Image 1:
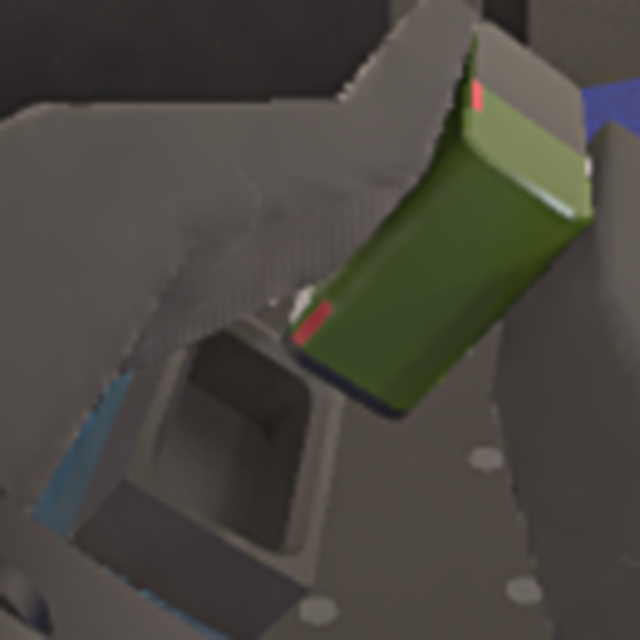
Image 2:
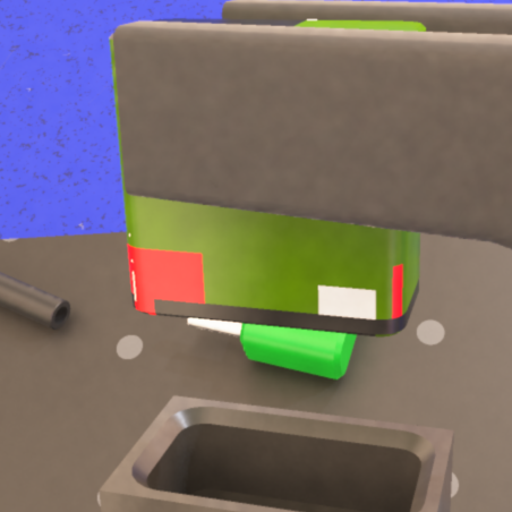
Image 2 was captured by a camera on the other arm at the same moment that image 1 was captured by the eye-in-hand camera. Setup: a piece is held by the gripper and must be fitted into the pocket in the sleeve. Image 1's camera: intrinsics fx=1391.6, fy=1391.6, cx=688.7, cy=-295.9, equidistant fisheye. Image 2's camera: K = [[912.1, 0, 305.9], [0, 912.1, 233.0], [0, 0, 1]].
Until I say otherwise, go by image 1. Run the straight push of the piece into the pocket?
Yes. It's lined up and straight, so slide it straight in.
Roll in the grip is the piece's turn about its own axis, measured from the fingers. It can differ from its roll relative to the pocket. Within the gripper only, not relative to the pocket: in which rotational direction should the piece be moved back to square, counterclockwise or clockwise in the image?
Clockwise
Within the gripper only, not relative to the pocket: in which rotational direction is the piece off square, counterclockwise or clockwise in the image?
Counterclockwise
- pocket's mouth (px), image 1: (248, 424)
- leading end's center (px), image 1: (354, 308)
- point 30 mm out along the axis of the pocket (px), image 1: (446, 209)
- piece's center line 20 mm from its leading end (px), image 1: (497, 149)
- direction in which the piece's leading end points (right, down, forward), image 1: [-0.64, 0.77, 0.05]
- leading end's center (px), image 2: (277, 299)
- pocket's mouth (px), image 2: (285, 458)
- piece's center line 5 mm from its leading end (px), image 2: (276, 247)
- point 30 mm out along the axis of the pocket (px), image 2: (277, 160)
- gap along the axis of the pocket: 16.9 mm
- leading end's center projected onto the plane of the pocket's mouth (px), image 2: (282, 458)
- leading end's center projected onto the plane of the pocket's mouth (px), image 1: (249, 422)
